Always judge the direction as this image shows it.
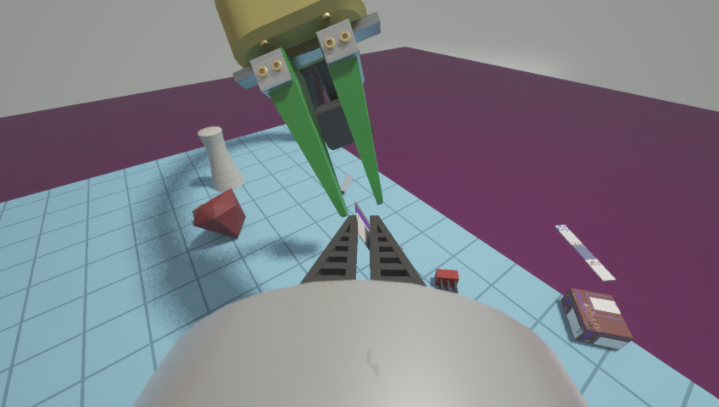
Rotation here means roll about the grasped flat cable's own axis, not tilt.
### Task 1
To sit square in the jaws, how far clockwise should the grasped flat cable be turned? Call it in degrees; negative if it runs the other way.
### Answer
30
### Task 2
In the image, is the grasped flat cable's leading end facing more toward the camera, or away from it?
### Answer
away
